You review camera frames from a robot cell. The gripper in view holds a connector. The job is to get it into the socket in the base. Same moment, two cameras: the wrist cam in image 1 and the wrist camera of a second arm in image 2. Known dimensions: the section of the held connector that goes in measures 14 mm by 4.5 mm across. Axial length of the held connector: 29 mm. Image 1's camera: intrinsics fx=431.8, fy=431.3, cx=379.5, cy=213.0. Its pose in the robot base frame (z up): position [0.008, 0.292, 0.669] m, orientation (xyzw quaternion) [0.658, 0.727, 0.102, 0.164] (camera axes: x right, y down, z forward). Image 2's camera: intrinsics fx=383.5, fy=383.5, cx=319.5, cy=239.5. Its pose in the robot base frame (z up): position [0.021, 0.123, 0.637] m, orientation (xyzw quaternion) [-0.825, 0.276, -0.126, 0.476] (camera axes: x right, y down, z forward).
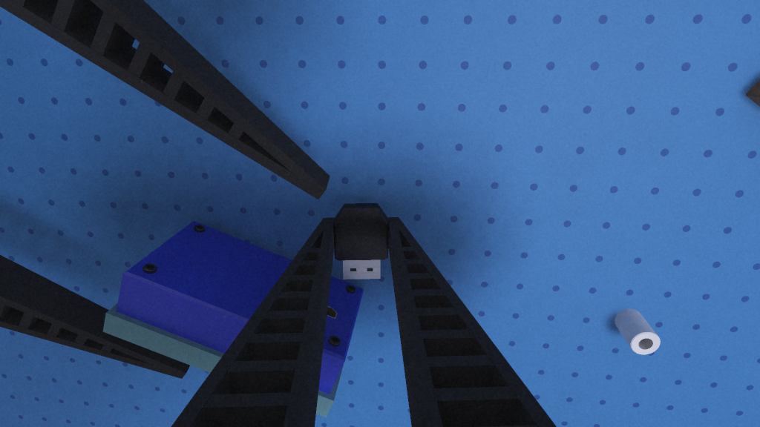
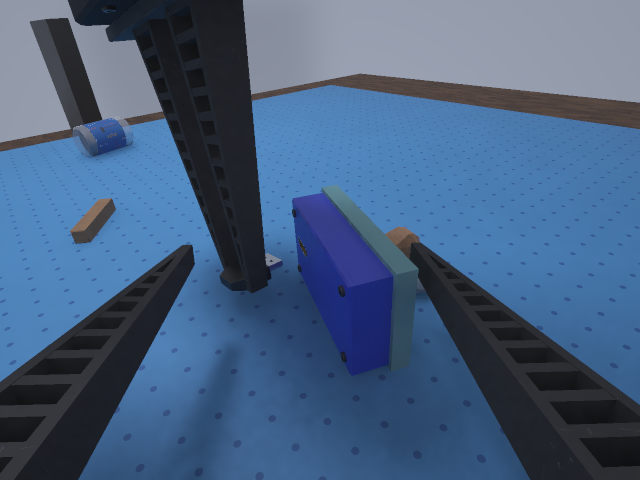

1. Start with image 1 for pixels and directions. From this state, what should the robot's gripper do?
Tilt the connector's rear end 21° right, pivoting on its tip. Twist it 9° clockwise, as seen from its rear end. Move the connector 10.6 mm left and 11.3 mm to the near side. Then slide it straight in.
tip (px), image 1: x=361, y=276
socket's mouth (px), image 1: x=318, y=307
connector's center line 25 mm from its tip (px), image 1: x=361, y=216
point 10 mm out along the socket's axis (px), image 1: x=326, y=285
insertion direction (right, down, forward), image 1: [-0.37, 0.85, 0.38]
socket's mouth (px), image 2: x=302, y=247
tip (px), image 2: x=275, y=260
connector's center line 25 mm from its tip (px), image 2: x=233, y=279
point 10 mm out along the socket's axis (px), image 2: x=283, y=252
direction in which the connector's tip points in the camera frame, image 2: [0.77, -0.35, 0.53]
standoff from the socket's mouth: 12.5 mm
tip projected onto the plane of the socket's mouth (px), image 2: x=298, y=255
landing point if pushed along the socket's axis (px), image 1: x=350, y=301
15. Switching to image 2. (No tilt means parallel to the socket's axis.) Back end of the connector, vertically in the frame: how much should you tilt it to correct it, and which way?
11°, up
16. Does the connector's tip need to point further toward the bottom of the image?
Yes
